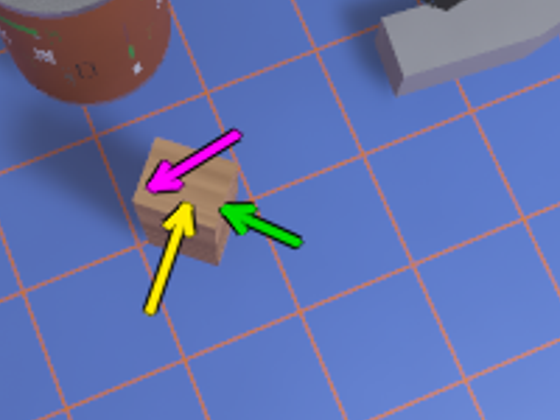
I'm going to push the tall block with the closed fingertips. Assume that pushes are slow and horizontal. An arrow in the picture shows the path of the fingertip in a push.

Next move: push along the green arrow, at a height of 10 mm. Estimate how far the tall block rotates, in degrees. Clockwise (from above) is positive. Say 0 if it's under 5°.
-37
